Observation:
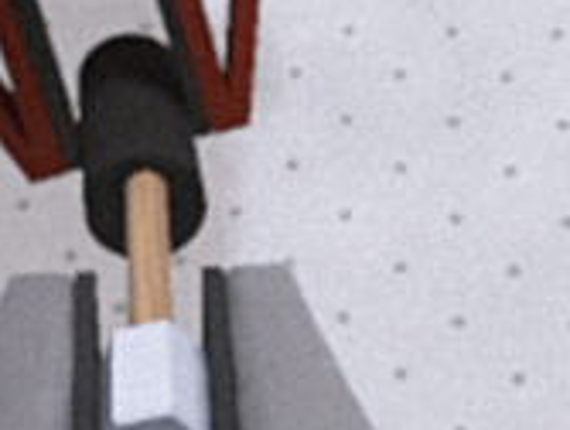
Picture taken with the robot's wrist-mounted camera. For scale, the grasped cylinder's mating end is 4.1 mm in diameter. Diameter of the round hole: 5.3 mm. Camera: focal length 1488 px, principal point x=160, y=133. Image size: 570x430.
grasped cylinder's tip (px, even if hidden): x=145, y=186
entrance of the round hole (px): x=145, y=208
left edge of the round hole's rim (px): x=120, y=211
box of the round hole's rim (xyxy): [120, 187, 170, 229]
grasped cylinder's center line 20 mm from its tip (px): x=150, y=302
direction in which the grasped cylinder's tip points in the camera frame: [-0.03, -0.50, 0.86]
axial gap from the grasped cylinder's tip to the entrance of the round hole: 0.2 mm
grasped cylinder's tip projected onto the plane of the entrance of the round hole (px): x=145, y=185

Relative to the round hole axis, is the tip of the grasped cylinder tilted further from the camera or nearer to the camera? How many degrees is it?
1° nearer

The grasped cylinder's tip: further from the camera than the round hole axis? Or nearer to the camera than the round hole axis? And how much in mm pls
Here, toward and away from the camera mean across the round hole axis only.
2.9 mm nearer

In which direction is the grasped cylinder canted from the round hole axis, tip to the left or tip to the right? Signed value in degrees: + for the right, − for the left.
3

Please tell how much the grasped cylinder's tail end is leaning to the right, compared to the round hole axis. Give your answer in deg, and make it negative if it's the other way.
-3
